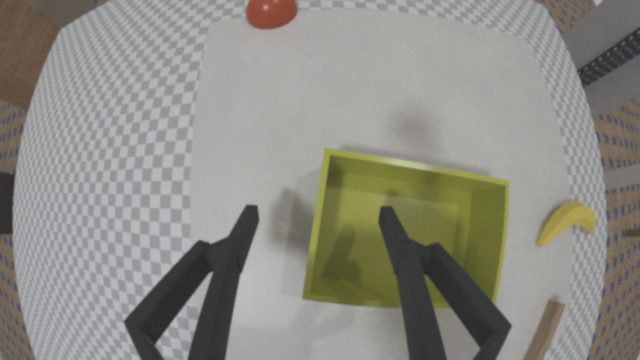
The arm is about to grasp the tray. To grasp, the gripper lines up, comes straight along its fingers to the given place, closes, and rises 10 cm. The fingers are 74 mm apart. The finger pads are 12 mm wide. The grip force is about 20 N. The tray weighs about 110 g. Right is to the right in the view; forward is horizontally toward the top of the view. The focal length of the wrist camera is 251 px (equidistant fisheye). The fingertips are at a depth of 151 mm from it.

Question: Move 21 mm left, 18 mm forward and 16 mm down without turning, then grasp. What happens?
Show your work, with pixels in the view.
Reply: Open fingertips: [236, 186] and [342, 188]
Their height above the table: 31 mm
Way in: clear.
The fingers overlap it by 27 mm from their tips.
Width at the pads: 4 mm
Once gripped, the pads press on it head-on.
Weight: about 110 g
Center of mass: [407, 234]
The pads can hold that.
Answer: It's held firmly, and lifts cleanly.

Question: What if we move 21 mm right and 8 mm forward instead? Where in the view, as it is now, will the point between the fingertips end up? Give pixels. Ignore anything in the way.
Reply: [352, 201]

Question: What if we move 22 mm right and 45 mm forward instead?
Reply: [353, 143]
